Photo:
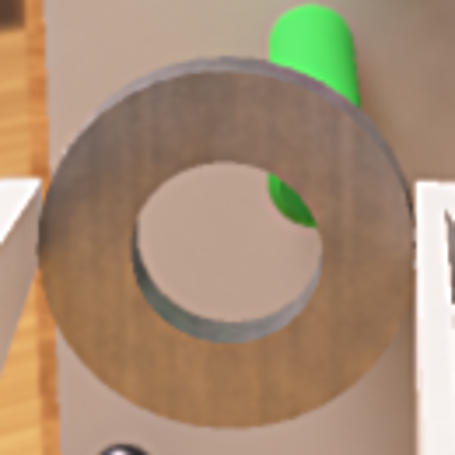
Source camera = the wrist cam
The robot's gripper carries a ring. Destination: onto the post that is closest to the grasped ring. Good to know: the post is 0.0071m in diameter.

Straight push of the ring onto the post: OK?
Not yet. Swing the ring's back end 3° right, pivoting on its leading end. Shift the ring 0.59 cm right and 0.22 cm closer to the camera. Then guide it straight on.
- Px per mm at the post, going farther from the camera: 13.8
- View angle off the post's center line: 18°
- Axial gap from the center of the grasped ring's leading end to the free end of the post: 0.41 cm
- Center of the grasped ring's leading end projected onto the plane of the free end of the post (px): x=231, y=214
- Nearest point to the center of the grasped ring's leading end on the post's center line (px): x=319, y=203
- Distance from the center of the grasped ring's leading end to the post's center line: 0.63 cm
